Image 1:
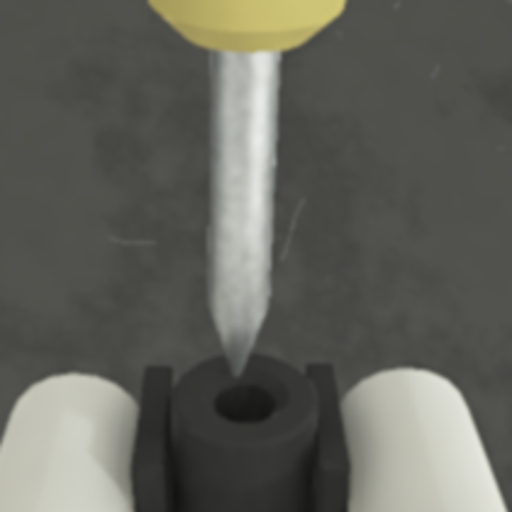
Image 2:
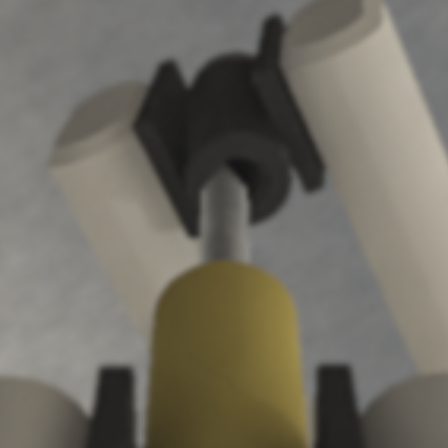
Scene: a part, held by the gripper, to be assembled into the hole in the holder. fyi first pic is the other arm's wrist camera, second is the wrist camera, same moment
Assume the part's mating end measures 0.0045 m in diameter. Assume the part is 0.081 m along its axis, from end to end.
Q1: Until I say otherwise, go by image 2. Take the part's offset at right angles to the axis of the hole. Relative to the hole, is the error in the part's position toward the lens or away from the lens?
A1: Toward the lens

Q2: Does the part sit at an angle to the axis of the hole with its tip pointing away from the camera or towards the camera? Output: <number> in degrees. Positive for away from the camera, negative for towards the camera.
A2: 0

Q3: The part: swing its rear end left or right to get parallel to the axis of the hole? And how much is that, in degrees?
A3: 0°

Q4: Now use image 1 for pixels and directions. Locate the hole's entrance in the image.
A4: [245, 394]

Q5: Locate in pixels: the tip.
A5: [236, 373]

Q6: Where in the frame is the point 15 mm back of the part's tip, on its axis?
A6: [241, 207]

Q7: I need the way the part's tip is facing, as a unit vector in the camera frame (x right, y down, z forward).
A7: [-0.03, 0.83, 0.56]

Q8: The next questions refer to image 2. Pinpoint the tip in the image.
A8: [223, 167]

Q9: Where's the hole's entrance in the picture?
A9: [238, 182]

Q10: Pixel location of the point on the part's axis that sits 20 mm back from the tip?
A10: [224, 263]

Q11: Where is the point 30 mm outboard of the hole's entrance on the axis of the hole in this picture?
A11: [243, 339]

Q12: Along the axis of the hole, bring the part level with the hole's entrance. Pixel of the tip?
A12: [223, 166]

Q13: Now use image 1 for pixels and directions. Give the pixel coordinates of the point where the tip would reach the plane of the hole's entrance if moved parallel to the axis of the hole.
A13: [236, 375]

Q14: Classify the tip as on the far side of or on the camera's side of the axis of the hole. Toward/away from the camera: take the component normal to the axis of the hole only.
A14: Far side

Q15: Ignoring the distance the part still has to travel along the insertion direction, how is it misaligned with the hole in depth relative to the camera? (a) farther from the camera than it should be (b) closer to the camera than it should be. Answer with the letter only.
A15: a
